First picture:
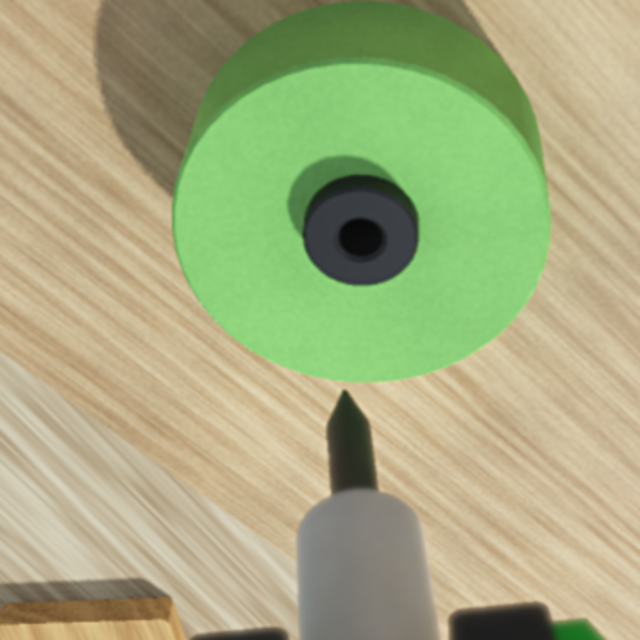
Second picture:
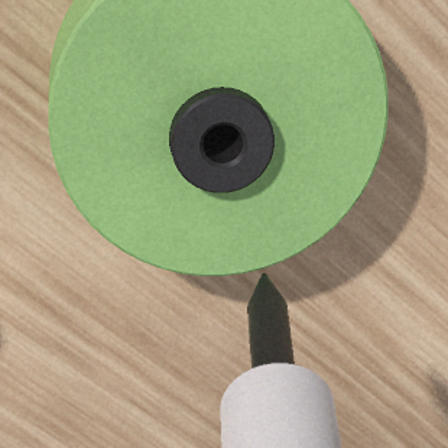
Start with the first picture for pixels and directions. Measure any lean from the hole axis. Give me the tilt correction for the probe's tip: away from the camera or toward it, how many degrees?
Toward the camera, 7.0°

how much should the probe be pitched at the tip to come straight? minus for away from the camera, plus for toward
+7.0°

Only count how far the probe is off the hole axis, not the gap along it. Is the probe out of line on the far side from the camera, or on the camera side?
On the camera side, 3.5 mm.

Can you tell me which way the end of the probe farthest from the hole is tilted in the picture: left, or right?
Right

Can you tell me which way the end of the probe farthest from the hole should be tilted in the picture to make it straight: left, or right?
Left

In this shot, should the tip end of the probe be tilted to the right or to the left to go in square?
It should be tilted to the right.
